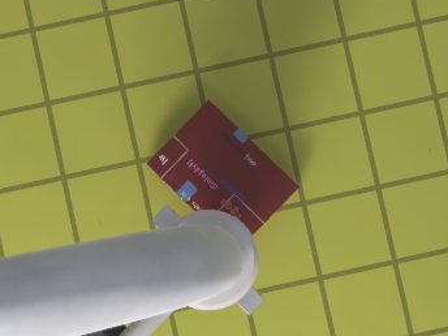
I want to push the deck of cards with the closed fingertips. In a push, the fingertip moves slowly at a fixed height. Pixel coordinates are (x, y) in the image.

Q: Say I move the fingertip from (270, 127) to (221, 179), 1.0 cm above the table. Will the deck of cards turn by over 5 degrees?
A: No.
